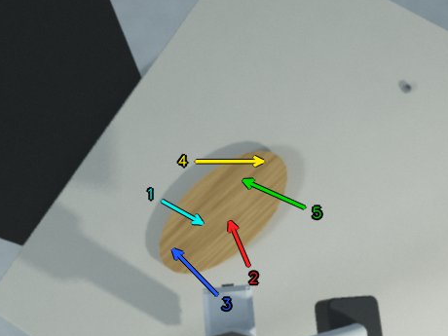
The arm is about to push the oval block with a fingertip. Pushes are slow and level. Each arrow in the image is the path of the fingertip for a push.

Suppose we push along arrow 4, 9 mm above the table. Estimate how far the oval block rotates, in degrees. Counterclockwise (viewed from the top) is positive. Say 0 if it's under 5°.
-18
